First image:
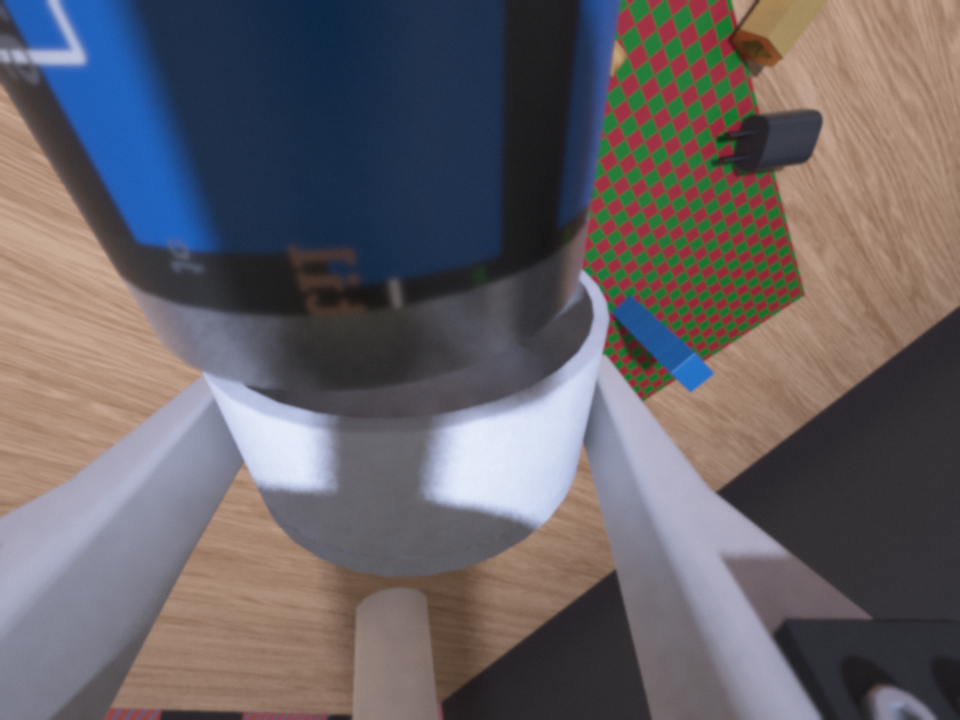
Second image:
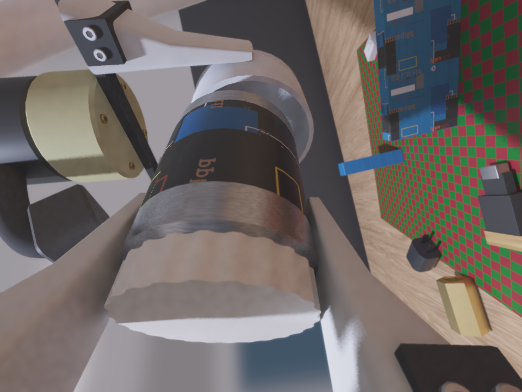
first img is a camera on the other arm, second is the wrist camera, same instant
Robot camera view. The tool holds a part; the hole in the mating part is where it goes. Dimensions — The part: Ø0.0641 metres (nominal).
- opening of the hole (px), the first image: (412, 293)
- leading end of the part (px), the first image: (381, 265)
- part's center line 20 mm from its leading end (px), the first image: (356, 130)
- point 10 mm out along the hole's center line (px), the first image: (407, 243)
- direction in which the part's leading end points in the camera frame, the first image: [0.02, 0.77, 0.64]
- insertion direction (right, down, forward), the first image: [-0.01, 0.81, 0.59]
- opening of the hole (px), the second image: (250, 140)
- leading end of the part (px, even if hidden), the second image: (236, 146)
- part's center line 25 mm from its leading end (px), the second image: (232, 178)
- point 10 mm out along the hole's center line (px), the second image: (251, 151)
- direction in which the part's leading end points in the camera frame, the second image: [-0.01, -0.74, 0.67]
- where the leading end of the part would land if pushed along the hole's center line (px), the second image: (236, 136)
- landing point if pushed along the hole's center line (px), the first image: (387, 315)
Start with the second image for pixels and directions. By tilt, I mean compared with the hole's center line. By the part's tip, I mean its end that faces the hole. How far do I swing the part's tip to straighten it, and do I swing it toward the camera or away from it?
2°, toward the camera
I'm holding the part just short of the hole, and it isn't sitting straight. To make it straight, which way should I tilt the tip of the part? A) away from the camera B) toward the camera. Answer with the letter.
B
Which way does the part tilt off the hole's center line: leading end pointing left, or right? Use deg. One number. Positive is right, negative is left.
3
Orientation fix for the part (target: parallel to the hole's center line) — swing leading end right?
no
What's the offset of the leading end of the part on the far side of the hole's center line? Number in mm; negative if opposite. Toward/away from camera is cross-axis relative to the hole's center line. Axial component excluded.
-2.8
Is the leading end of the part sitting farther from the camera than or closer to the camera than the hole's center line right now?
closer
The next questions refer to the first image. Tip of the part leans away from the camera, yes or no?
Yes
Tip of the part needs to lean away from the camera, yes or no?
No
